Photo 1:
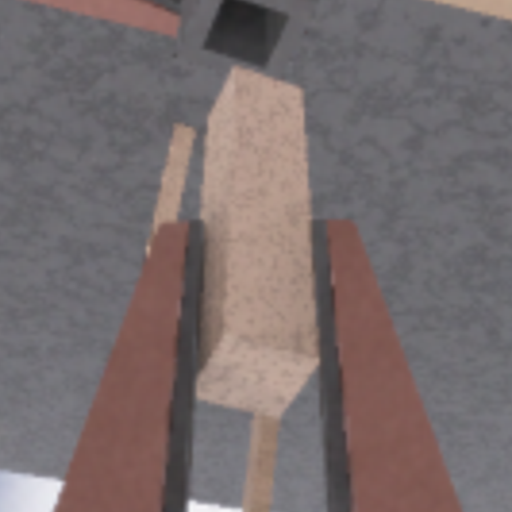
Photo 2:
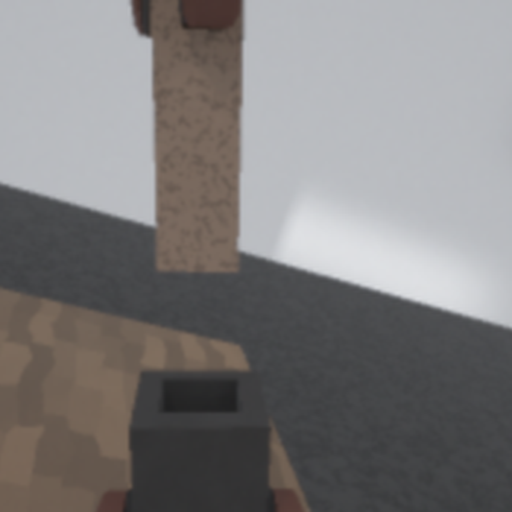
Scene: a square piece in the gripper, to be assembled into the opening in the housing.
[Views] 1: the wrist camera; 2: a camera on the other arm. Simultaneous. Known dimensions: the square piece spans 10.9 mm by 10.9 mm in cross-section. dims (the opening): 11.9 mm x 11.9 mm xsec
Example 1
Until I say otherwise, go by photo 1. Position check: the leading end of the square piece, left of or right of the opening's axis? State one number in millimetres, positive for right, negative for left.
1.6
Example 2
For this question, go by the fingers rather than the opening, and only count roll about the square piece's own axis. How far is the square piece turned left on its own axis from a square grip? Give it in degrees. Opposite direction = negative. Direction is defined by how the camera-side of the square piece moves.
-23
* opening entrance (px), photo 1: (245, 31)
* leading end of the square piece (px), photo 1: (254, 104)
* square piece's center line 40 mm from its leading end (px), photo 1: (253, 314)
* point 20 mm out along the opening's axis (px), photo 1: (244, 102)
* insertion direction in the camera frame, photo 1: [-0.04, -0.54, 0.84]
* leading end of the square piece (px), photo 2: (199, 261)
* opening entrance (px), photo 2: (200, 394)
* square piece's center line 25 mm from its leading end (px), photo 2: (199, 69)
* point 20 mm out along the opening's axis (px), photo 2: (200, 264)
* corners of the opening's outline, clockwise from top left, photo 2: (162, 379), (237, 379), (242, 412), (158, 412)
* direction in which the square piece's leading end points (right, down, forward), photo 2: [-0.02, 0.93, 0.37]
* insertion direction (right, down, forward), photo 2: [-0.02, 0.93, 0.37]
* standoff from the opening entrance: 20.0 mm
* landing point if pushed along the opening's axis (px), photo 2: (199, 390)
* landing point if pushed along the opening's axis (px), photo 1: (254, 34)
